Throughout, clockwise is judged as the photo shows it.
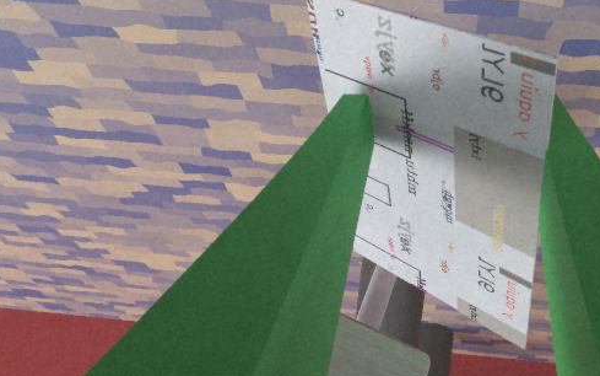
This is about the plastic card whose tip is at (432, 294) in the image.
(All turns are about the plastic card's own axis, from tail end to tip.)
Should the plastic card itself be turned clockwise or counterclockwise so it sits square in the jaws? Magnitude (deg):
counterclockwise, 28°
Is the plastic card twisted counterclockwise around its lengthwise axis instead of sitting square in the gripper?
no
